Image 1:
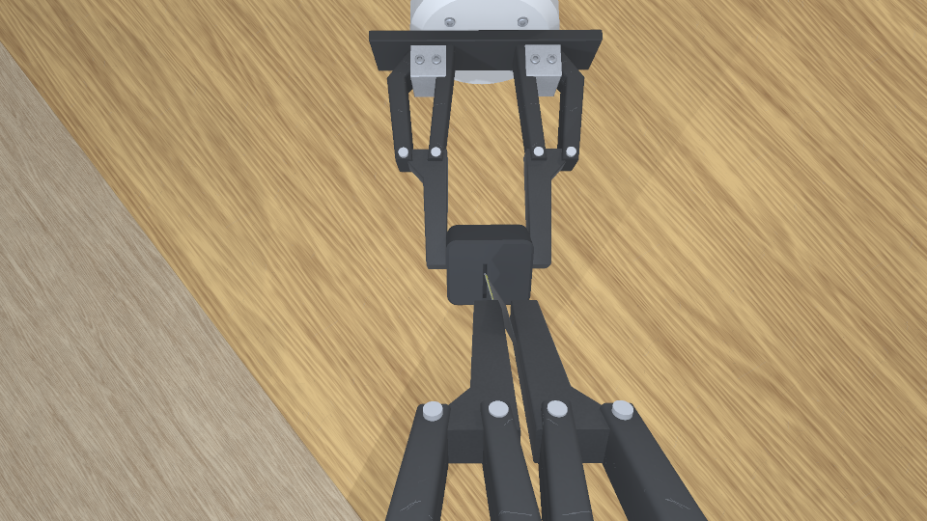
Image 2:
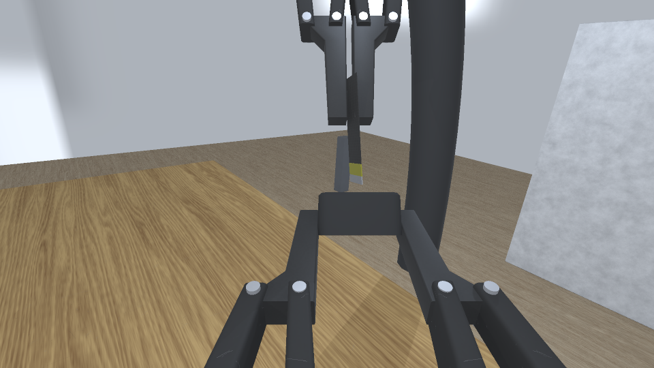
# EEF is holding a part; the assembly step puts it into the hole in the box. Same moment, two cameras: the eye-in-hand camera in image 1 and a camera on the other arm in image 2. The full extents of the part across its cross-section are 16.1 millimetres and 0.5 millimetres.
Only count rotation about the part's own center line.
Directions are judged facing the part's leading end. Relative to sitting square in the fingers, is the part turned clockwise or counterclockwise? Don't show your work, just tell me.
Clockwise
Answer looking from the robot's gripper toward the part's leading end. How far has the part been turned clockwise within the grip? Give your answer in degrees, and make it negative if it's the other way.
-16
